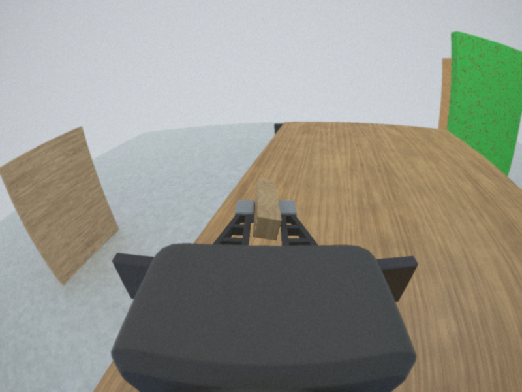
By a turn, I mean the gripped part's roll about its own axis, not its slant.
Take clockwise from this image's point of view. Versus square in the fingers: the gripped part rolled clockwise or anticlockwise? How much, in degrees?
clockwise, 11°
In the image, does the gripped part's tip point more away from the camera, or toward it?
away
